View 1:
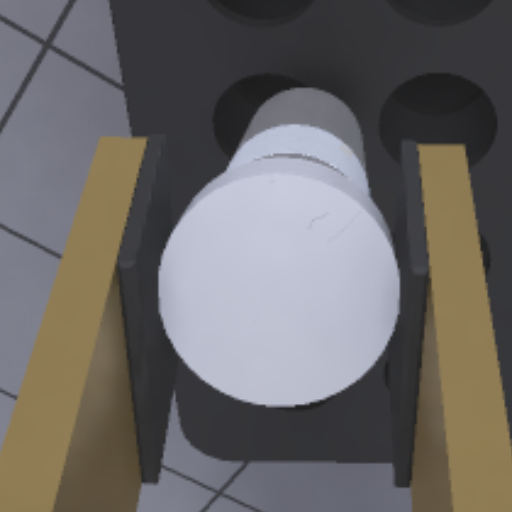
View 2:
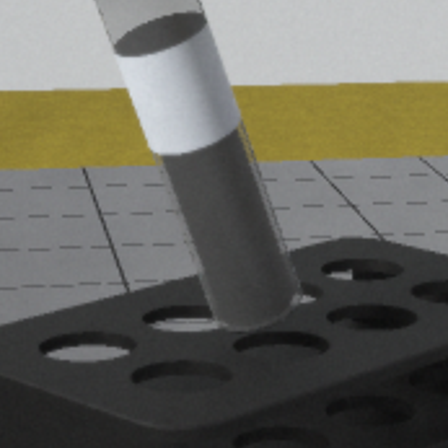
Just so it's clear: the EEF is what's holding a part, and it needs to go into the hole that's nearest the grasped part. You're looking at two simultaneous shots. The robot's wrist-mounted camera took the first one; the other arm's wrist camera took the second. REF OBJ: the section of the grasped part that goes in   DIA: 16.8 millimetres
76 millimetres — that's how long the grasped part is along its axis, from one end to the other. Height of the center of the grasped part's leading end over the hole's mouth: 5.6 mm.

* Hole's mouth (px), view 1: x=271, y=126
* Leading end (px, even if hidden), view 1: x=304, y=145
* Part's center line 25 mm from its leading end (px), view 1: x=299, y=177
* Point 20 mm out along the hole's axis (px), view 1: x=257, y=201
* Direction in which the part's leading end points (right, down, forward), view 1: [-0.03, -0.28, 0.96]
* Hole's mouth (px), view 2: x=282, y=345
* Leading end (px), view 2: x=260, y=309
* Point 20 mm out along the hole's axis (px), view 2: x=282, y=238
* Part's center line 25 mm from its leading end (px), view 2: x=217, y=192
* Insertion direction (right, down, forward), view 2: [-0.02, 0.98, 0.19]
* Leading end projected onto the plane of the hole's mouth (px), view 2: x=260, y=339
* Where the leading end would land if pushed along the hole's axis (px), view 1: x=307, y=125

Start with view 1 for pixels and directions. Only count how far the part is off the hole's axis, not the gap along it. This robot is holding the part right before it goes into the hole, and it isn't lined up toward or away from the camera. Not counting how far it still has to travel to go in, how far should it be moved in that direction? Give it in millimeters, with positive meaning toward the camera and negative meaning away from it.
-1.3 mm

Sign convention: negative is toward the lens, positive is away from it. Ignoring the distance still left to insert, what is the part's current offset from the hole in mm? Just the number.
-1.3

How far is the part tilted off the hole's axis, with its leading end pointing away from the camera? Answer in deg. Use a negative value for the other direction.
22

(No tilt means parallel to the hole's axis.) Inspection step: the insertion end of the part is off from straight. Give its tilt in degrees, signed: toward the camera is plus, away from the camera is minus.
-22°

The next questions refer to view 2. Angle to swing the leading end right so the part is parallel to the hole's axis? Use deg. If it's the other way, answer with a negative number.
-18

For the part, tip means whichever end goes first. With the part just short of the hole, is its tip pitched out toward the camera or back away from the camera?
Back away from the camera
